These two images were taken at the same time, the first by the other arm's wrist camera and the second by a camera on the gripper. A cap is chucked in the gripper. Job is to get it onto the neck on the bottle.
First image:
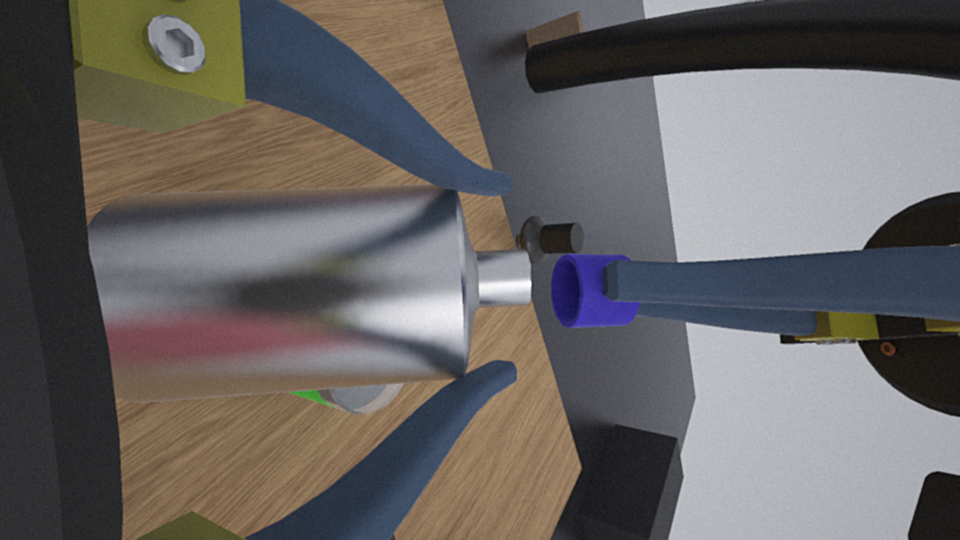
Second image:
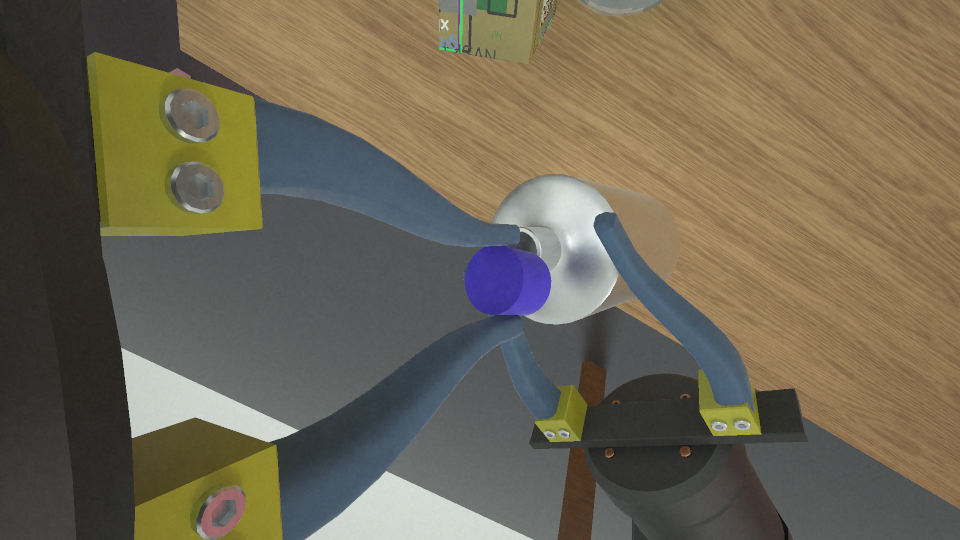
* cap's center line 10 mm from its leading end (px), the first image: (596, 290)
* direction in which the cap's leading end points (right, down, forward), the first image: [-0.97, 0.01, -0.24]
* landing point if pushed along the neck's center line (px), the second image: (536, 281)
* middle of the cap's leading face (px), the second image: (522, 283)
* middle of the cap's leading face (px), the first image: (565, 290)
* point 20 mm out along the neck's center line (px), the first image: (587, 273)
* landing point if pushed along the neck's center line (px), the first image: (534, 292)
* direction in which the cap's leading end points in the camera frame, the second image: [0.59, 0.10, 0.80]
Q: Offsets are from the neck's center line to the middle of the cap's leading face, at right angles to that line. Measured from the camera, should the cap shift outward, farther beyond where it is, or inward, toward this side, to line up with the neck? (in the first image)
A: Outward
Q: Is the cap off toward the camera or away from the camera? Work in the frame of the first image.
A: toward the camera
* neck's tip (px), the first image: (525, 276)
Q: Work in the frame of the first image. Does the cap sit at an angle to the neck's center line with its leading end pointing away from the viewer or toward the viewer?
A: toward
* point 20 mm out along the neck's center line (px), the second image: (486, 253)
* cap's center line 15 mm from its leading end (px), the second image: (497, 279)
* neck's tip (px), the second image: (518, 251)
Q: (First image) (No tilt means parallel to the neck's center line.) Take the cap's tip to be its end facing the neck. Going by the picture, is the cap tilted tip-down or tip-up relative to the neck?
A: tip-up
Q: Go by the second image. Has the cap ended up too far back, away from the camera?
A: No
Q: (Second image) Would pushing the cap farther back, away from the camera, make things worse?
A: No
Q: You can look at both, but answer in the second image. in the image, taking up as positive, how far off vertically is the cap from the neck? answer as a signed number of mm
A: -11.0 mm
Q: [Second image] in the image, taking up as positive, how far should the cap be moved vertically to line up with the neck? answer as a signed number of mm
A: +11.0 mm
